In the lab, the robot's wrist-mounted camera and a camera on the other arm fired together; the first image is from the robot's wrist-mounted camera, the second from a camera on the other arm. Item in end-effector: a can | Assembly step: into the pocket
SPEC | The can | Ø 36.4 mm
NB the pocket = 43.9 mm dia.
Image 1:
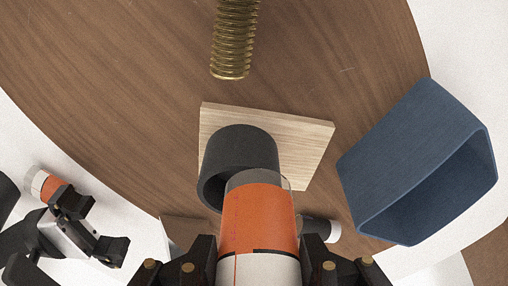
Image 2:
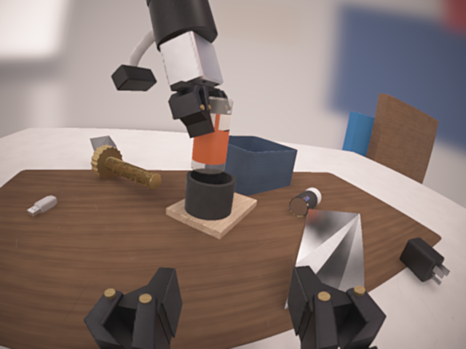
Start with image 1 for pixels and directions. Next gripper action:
Move the can 10.9 mm left and 9.9 mm away from the camera. Then slide it straight in.

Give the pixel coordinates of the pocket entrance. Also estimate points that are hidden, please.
[239, 195]

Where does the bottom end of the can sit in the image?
[258, 188]

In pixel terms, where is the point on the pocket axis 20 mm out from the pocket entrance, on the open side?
[237, 224]

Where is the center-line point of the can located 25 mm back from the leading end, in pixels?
[258, 227]

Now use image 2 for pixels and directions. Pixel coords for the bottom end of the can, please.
[207, 169]

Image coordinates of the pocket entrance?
[211, 176]

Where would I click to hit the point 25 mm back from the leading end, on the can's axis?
[209, 147]

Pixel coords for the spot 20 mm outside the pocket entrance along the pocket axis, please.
[213, 157]

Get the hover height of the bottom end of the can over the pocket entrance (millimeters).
2.2

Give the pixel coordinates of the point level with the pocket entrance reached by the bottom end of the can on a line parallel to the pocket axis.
[207, 171]

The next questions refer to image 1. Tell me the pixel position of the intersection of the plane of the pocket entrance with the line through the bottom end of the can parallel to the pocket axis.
[258, 185]
